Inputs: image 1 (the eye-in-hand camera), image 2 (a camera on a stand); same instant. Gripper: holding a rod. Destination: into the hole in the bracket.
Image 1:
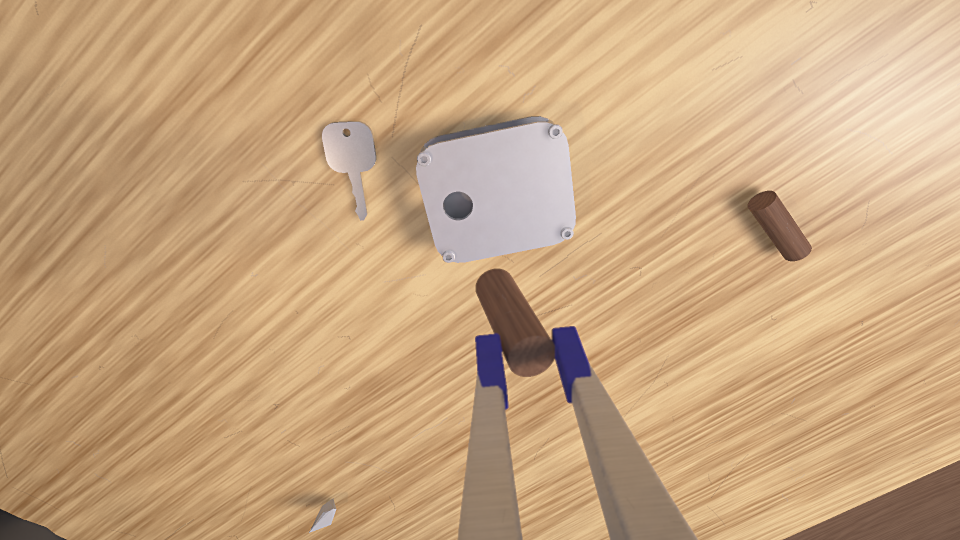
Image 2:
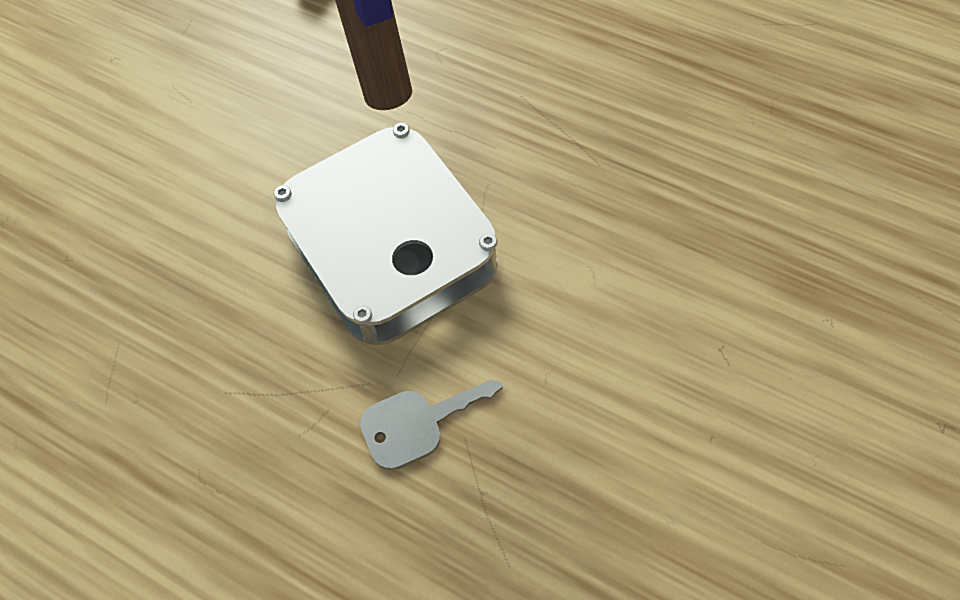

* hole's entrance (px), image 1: (458, 206)
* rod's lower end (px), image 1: (494, 286)
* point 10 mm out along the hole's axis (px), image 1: (458, 213)
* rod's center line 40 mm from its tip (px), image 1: (529, 351)
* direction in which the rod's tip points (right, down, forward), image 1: [-0.22, -0.44, 0.87]
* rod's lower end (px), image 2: (388, 94)
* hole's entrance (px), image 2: (412, 257)
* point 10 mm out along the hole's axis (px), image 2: (408, 242)
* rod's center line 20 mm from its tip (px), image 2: (373, 36)
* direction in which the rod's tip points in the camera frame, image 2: [0.13, 0.60, 0.79]
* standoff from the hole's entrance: 70 mm
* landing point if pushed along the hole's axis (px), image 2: (417, 224)
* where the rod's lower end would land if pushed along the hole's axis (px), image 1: (483, 217)

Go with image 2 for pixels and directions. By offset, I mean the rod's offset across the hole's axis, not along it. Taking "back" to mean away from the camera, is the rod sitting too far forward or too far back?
too far back

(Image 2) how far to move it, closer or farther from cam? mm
closer, 14 mm

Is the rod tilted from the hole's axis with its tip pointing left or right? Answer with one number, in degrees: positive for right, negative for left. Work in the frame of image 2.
1.9

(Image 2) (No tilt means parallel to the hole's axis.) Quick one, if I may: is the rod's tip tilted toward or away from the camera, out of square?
Toward

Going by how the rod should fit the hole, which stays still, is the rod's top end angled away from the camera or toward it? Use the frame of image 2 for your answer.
The top end is angled 9.9 degrees away from the camera.

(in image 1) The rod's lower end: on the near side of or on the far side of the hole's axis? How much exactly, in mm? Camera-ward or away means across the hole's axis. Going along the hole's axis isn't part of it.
far side, 7 mm

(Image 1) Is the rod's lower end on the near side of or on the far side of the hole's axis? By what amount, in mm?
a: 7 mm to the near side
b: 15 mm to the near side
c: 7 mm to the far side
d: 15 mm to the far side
c
